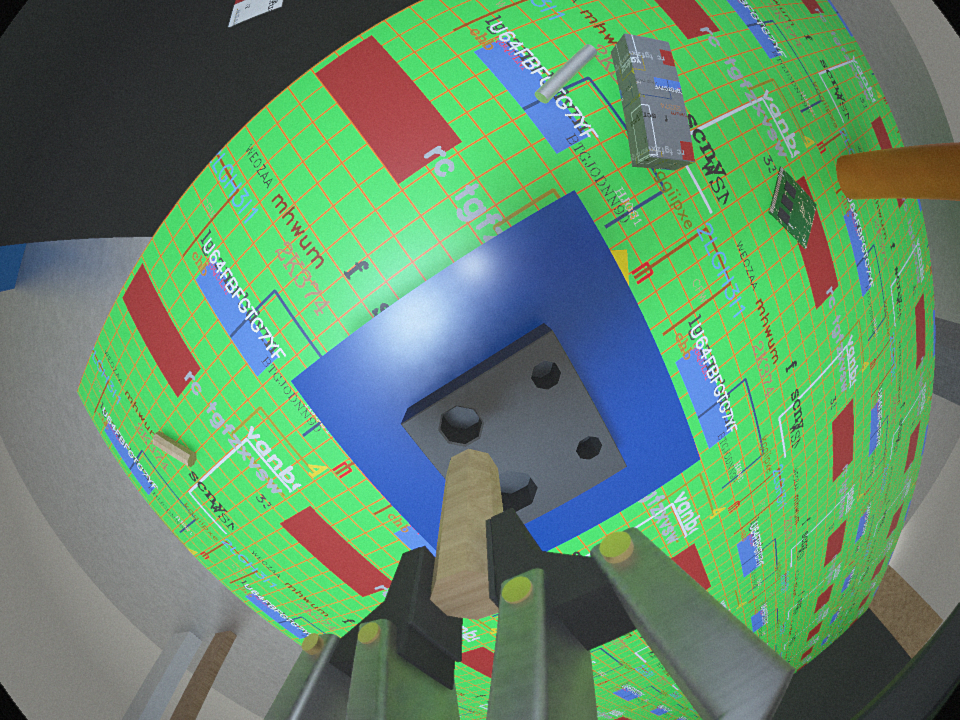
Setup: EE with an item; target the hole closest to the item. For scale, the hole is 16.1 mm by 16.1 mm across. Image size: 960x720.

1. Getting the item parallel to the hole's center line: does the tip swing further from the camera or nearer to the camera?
Nearer
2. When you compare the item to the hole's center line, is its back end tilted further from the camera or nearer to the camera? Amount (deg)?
Nearer, 3°
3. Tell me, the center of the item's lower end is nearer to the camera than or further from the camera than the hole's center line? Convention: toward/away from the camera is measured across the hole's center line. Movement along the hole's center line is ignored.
Nearer
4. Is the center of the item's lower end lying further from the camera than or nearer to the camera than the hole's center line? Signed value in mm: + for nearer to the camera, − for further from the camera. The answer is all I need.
+3
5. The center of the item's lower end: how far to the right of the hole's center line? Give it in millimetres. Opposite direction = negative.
+4
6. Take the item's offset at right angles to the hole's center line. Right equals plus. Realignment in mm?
-4 mm
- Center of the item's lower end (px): (472, 471)
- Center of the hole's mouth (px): (461, 426)
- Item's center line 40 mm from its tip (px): (471, 563)
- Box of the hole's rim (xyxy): [440, 407, 481, 444]
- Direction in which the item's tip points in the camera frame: [-0.01, -0.22, 0.98]
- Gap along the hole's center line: 37 mm
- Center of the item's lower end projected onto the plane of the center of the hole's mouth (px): (472, 420)
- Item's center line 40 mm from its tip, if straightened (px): (472, 568)
